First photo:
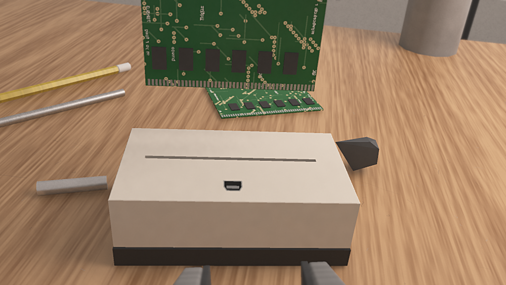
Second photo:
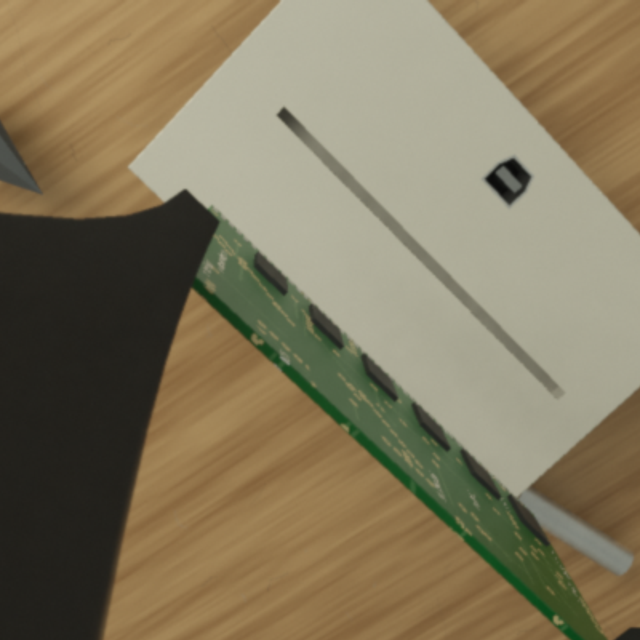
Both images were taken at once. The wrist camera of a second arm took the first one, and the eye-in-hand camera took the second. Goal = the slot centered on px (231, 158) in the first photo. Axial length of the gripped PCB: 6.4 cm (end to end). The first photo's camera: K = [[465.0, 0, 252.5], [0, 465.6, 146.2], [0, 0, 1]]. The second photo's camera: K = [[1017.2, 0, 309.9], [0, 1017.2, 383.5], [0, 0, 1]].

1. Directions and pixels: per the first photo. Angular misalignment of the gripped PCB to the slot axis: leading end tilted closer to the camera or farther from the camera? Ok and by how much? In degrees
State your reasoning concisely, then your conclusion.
If it were straight, the gripped PCB would be seen about 66° from end-on
It's seen about 66° from end-on
Its tail end leans 66 - 66 = 0°
=> 0°

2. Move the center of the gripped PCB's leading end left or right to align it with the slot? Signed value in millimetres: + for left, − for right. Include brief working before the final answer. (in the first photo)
Leading end at [231, 88], slot at [231, 158]
Gap along the axis ≈ 32.6 mm
Pushed straight in, it lands at [228, 139]
Its miss has a component of 3.9 px left
Scale that way ≈ 1.76 px/mm
Offset = 3.9 / 1.76 = 2.2 mm
=> -2.2

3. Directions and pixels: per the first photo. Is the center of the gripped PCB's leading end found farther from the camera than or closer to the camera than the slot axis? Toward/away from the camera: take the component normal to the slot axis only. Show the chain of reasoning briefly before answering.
The first photo: leading end at [231, 88], slot at [231, 158]
The second photo: leading end at [378, 369], slot at [427, 260]
Let g be the gap along the axis, d the offset away from the first photo's camera, and s the offset to the right in the first photo
s ≈ -2.2 mm
In the first photo it looks 39.0 mm out along the axis: 0.85 g + 0.53 d = 39.0
In the second photo it looks -21.4 mm across the axis (right is positive): -1.0 d - 0.04 s = -21.4
Solving: g = 32.5 mm, d = 21.5 mm
=> farther
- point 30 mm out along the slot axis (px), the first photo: [234, 109]
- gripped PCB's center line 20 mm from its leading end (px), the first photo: [232, 53]
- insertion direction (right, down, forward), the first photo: [-0.07, 0.86, 0.51]
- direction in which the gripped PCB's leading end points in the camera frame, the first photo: [-0.07, 0.86, 0.51]
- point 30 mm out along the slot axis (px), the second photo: [449, 287]
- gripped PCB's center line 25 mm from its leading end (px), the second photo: [392, 408]
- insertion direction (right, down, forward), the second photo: [-0.04, -0.30, 0.95]
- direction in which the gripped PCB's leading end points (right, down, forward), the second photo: [-0.04, -0.30, 0.95]
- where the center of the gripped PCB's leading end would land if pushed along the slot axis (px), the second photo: [363, 329]

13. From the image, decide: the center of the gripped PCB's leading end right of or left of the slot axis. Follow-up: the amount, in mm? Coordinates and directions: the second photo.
14.3 mm left
